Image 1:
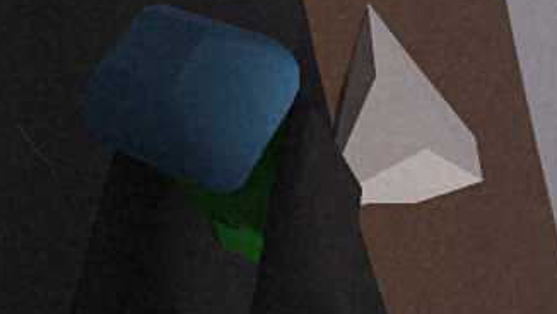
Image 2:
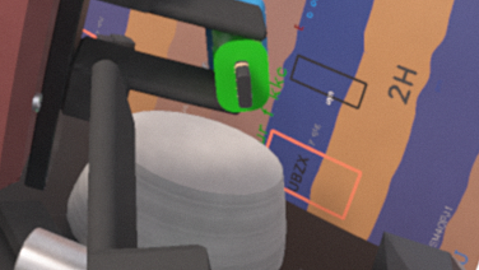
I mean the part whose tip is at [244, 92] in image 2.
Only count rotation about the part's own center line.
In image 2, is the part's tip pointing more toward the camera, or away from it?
toward
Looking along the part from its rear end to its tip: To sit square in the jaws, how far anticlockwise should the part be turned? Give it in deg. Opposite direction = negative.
20
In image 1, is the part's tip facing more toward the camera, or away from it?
away
